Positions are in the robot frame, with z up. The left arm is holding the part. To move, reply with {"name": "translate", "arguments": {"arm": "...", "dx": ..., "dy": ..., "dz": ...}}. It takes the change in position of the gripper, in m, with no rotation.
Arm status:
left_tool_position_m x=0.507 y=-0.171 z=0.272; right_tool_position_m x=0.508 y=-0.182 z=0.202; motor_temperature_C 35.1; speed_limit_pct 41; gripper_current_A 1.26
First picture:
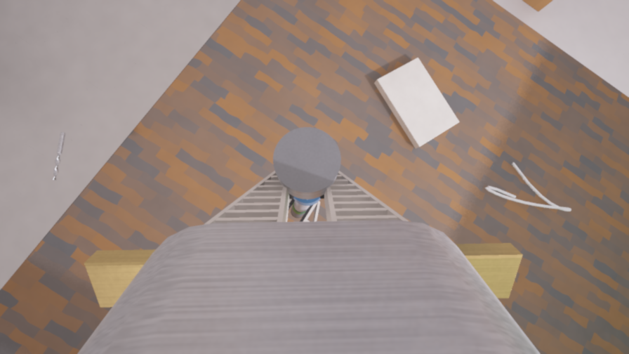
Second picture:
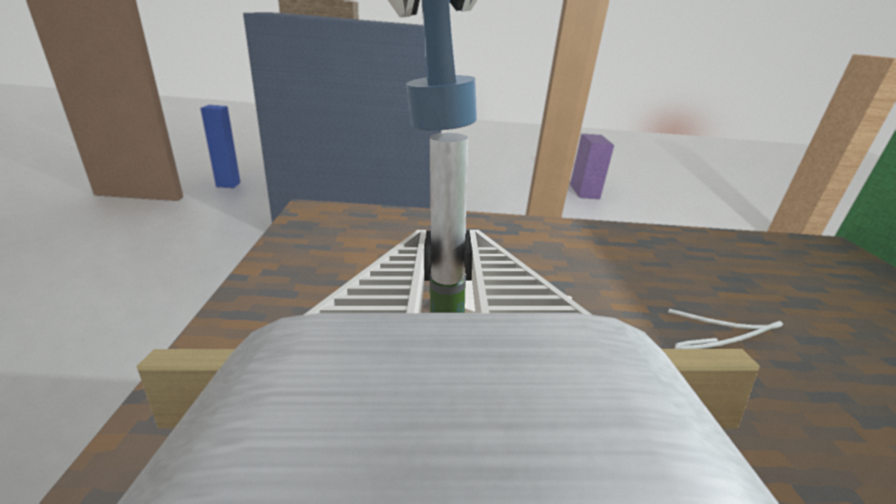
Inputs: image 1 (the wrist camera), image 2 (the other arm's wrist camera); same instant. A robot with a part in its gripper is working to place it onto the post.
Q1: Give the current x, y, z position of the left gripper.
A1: x=0.507 y=-0.171 z=0.272

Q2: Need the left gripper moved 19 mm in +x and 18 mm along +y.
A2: {"name": "translate", "arguments": {"arm": "left", "dx": 0.019, "dy": 0.018, "dz": 0.000}}
